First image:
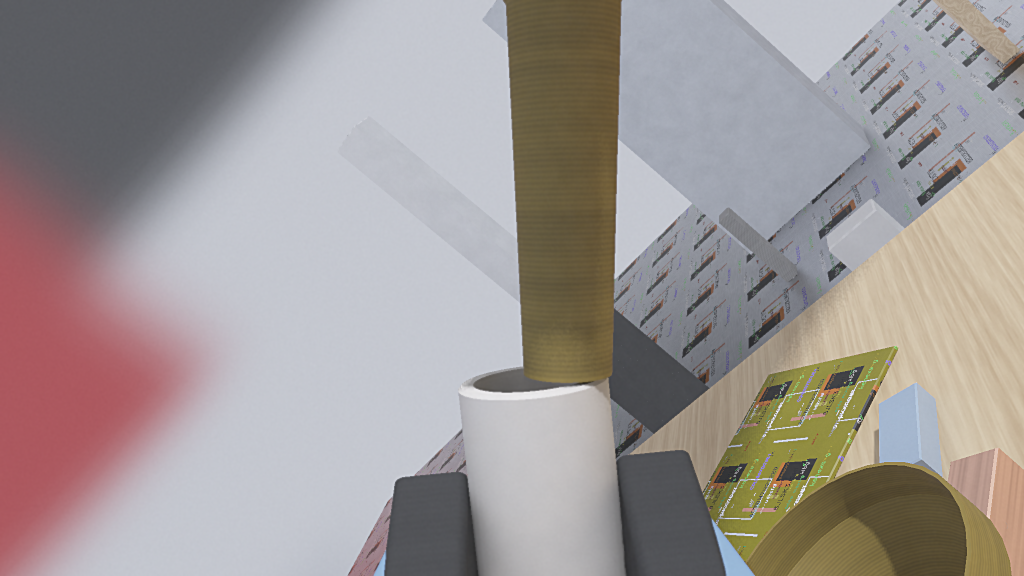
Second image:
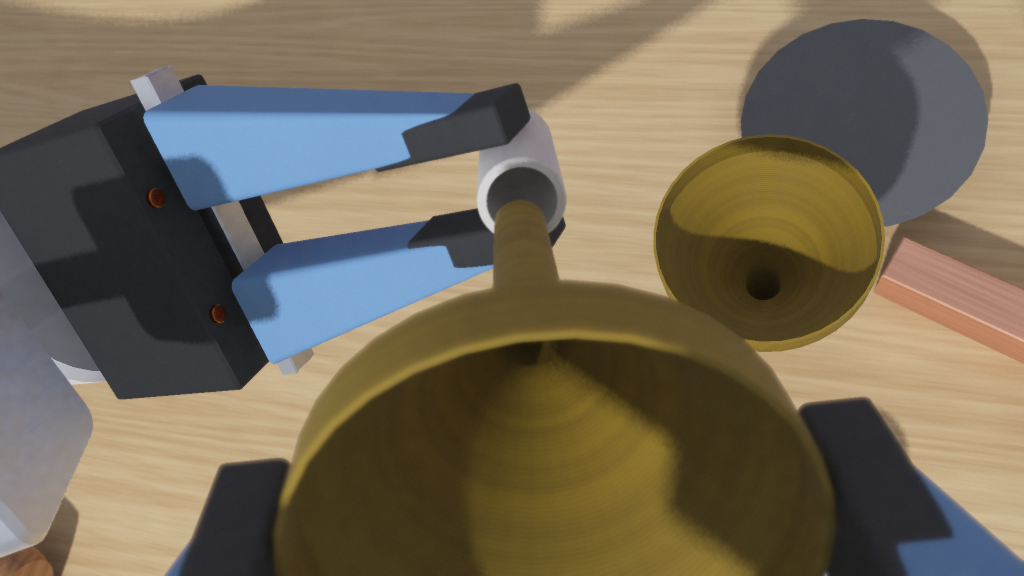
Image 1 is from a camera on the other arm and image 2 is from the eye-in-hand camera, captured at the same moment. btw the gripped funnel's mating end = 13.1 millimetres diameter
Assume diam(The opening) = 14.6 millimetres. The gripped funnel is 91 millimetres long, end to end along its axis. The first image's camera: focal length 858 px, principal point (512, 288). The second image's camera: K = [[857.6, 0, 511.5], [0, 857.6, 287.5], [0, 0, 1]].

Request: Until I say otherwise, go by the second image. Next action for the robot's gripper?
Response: Tilt the gripped funnel's back end 5° nearer to the camera, pivoting on its tip. Move the gripped funnel 1 mm to the right and 5 mm nearer to the camera. Then push it straight in.
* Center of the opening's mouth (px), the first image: (532, 378)
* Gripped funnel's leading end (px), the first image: (567, 373)
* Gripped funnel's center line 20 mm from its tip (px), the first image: (565, 204)
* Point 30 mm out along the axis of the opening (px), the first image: (507, 129)
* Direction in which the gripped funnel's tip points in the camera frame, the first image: [0.02, 0.99, 0.11]
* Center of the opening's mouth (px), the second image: (521, 201)
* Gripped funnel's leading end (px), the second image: (519, 223)
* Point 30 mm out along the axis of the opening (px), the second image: (527, 258)
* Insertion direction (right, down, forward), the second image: [-0.02, -0.42, 0.91]
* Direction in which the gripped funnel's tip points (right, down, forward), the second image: [-0.04, -0.49, 0.87]
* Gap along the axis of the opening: 1 mm
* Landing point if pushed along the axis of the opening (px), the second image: (519, 222)
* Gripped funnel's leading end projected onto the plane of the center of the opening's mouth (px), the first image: (568, 378)
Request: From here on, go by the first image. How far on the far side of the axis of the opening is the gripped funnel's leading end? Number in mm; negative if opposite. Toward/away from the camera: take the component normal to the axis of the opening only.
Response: -2
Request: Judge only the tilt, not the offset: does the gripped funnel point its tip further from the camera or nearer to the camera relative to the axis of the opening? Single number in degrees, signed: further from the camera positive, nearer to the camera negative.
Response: 1
